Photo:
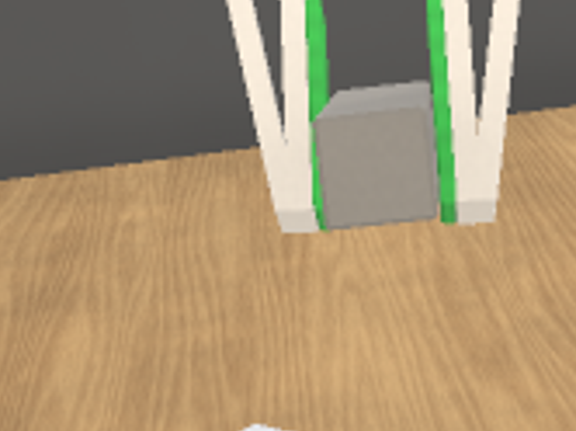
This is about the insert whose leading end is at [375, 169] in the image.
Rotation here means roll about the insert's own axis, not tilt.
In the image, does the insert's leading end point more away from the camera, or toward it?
Toward
